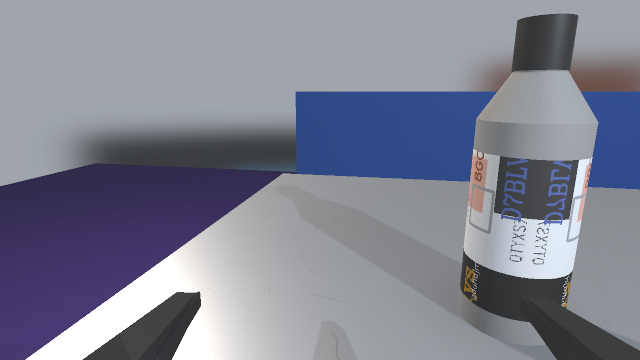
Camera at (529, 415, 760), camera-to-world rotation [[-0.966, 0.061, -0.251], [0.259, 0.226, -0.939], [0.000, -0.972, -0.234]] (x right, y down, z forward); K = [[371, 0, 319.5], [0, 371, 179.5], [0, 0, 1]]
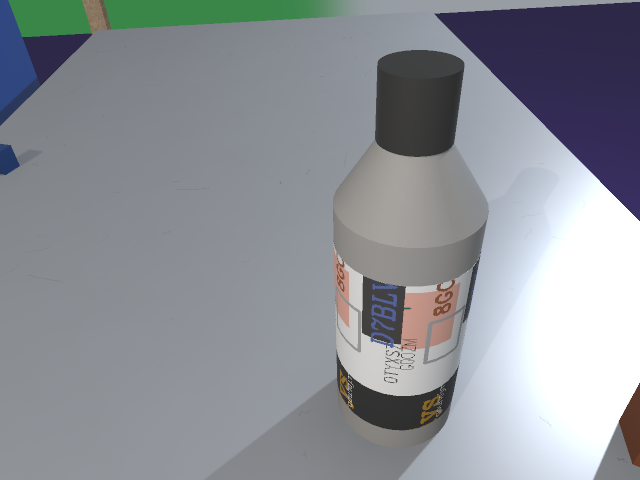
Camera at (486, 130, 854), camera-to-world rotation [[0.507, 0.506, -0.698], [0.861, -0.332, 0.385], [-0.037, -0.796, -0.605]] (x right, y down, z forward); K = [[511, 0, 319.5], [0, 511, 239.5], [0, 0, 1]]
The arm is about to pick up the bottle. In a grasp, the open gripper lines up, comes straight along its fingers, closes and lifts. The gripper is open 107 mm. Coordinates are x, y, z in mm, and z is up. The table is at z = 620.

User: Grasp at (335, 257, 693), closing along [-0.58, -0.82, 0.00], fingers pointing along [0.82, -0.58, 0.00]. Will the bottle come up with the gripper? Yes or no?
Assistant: No
